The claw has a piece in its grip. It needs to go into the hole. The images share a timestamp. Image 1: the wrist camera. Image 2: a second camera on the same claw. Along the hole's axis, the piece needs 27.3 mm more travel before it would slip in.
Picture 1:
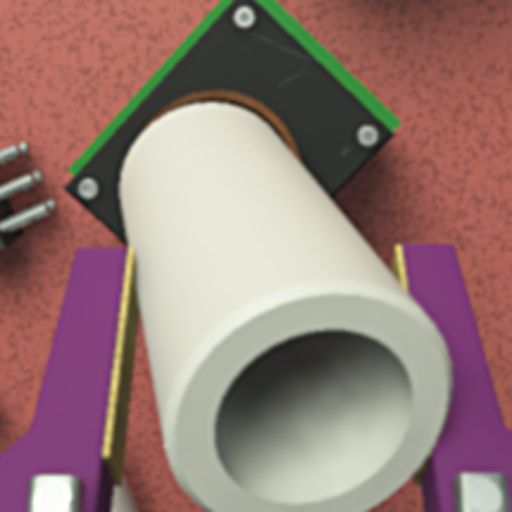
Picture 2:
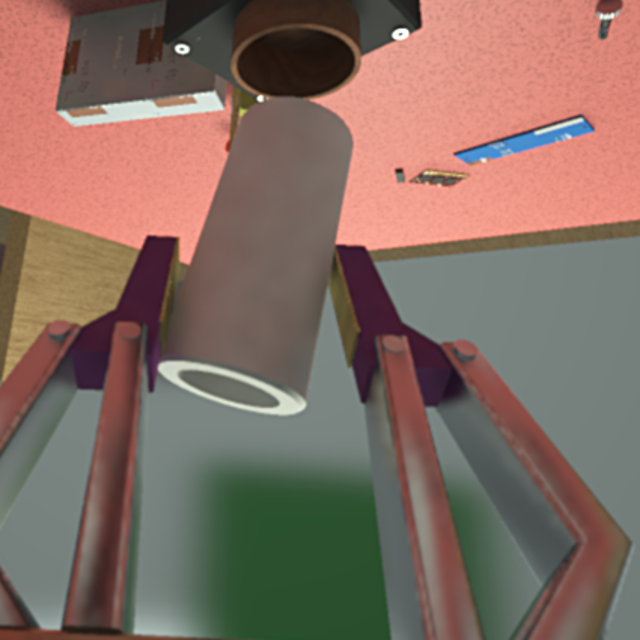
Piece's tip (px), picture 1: (207, 187)
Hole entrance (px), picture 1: (215, 178)
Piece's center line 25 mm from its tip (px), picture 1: (229, 233)
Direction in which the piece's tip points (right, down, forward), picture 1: [-0.22, -0.36, 0.91]
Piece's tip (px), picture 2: (294, 140)
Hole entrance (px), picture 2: (295, 67)
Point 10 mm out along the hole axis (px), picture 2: (294, 92)
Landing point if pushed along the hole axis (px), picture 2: (294, 70)
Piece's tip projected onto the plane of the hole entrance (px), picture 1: (215, 172)
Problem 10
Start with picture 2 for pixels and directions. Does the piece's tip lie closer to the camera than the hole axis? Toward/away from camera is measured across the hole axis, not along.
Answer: No
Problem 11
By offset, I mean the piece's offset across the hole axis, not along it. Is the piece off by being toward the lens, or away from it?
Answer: Away from the lens, 2 mm.
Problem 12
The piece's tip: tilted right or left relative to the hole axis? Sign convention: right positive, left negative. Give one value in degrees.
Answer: 11
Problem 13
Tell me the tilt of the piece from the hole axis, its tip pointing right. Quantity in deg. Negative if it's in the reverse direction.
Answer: 11
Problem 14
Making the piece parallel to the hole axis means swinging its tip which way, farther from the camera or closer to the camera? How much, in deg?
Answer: 15 degrees closer
